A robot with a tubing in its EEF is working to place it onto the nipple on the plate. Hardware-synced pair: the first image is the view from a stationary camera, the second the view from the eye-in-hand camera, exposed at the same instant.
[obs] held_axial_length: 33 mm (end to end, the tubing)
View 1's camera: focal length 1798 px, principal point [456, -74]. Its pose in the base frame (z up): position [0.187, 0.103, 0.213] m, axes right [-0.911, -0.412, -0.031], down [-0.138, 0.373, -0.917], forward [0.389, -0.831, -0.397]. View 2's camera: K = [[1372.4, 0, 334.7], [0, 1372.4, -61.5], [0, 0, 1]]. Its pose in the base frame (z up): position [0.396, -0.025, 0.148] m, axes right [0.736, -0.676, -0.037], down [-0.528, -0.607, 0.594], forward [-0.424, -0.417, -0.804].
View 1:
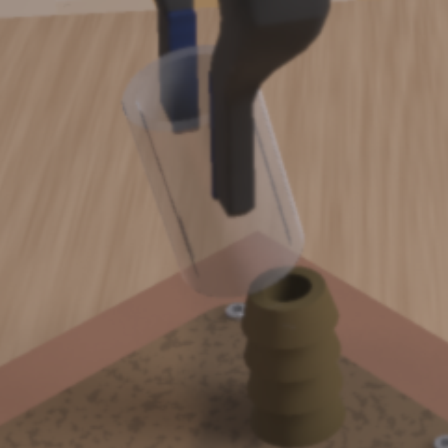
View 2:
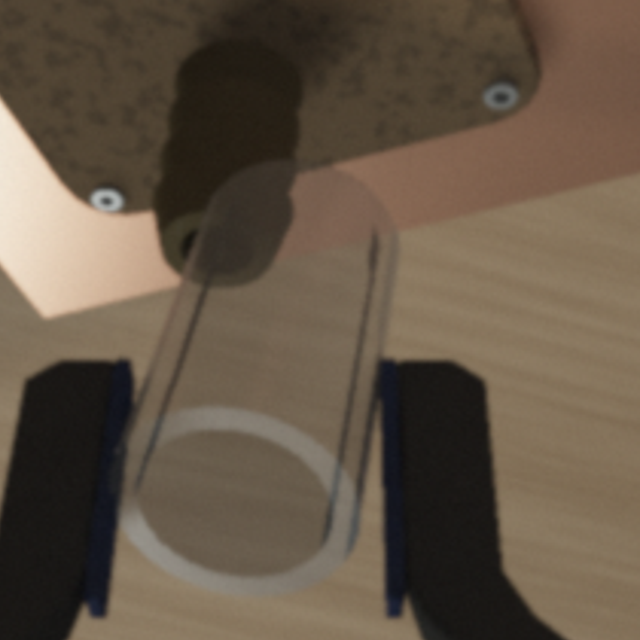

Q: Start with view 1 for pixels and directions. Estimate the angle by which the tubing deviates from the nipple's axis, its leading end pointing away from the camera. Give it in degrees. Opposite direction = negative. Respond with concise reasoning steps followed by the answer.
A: If it were straight, the tubing would be seen about 57° from end-on
It's seen about 49° from end-on
Its rear end leans 57 - 49 = 8° closer to the camera, so its leading end points farther from the camera
Answer: 8
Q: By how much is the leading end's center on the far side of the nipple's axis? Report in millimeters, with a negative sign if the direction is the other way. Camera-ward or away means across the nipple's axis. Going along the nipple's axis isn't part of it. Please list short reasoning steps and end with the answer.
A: View 1: leading end at [242, 252], nipple at [287, 287]
View 2: leading end at [301, 241], nipple at [217, 250]
Let g be the gap along the axis, d the offset away from view 1's camera, and s the offset to the right in view 1
s ≈ -6.4 mm
In view 1 it looks 6.0 mm out along the axis: 0.83 g + 0.56 d + 0.01 s = 6.0
In view 2 it looks 8.1 mm across the axis (right is positive): 0.99 d - 0.11 s = 8.1
Solving: g = 2.3 mm, d = 7.5 mm
Answer: 7.5
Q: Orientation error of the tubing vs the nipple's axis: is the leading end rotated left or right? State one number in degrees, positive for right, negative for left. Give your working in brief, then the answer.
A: Leading end at [242, 252]
30 mm back along its center line: [194, 103]
If it were straight, that would be at [226, 82]
The difference has a component of 33.8 px left
At about 6.81 px/mm, that's 33.8 / 6.81 = 5.0 mm
Its rear end leans asin(5.0 / 30) = 10° that way, so its leading end points right
Answer: 10
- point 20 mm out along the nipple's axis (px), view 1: [278, 174]
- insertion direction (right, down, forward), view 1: [0.03, 0.92, 0.40]
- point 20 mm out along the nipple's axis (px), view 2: [193, 421]
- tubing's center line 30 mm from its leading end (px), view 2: [241, 473]
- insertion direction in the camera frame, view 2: [0.04, -0.59, 0.80]
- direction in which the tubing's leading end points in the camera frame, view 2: [0.14, -0.42, 0.90]
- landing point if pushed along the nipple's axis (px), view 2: [302, 224]
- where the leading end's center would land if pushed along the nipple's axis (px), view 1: [243, 264]
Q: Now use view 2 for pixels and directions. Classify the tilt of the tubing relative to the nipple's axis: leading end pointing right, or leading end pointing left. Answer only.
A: right
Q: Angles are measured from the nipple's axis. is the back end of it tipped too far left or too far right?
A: left
